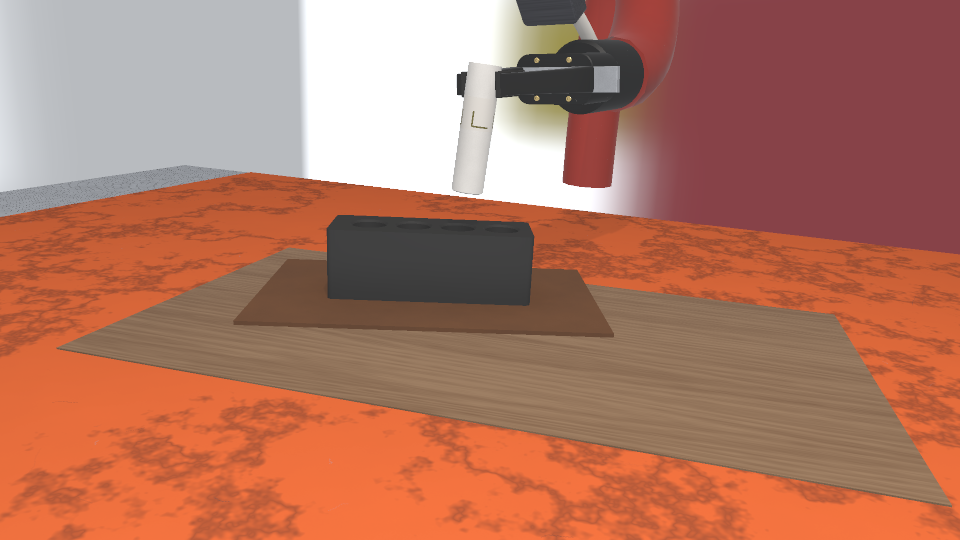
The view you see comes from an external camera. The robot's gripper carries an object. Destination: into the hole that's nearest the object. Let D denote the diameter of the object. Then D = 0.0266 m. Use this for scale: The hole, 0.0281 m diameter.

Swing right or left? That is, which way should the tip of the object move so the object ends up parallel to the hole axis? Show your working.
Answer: Tip at (467, 191)
50 mm back along its center line: (475, 131)
If it were straight, that would be at (469, 130)
The difference has a component of 6.1 px right
At about 1.23 px/mm, that's 6.1 / 1.23 = 5.0 mm
Its top leans asin(5.0 / 50) = 6° that way, so its tip points left
=> Right

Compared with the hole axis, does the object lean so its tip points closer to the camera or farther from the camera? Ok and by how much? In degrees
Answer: Closer, 1°

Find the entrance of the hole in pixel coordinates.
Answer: (457, 227)

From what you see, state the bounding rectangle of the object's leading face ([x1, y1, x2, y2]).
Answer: [452, 188, 481, 194]

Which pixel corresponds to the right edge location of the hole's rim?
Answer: (474, 227)

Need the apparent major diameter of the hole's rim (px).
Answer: 34 px

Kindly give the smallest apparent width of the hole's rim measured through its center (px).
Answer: 7 px

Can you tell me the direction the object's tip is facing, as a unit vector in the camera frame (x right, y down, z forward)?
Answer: [-0.15, 0.95, 0.26]

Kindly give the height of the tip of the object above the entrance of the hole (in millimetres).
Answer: 28.3 mm

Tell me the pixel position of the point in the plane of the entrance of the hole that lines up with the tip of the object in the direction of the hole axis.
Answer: (465, 225)
